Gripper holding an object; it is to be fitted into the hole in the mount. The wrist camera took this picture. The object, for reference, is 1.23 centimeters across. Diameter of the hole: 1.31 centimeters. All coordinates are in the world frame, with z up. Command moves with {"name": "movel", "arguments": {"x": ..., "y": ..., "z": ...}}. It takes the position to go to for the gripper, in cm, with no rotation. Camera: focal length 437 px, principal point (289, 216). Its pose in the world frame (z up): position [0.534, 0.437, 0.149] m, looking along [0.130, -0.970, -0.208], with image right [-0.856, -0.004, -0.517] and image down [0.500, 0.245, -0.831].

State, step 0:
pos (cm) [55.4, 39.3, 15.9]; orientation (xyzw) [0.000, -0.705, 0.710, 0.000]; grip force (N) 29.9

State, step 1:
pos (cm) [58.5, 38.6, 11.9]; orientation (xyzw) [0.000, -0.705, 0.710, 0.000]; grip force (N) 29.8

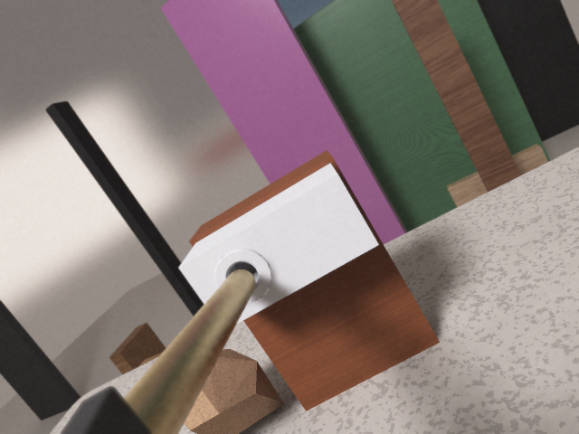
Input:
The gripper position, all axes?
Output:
[58.5, 38.6, 11.9]

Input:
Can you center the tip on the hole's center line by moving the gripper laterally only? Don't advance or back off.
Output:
{"name": "movel", "arguments": {"x": 58.5, "y": 38.6, "z": 11.9}}

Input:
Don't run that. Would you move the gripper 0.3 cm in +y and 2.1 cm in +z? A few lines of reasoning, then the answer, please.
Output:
Now at [58.5, 38.6, 11.9]
Move by [0.0, 0.3, 2.1]
x: 58.5 + 0.0 = 58.5
y: 38.6 + 0.3 = 38.9
z: 11.9 + 2.1 = 14.0
So: {"name": "movel", "arguments": {"x": 58.5, "y": 38.9, "z": 14.0}}
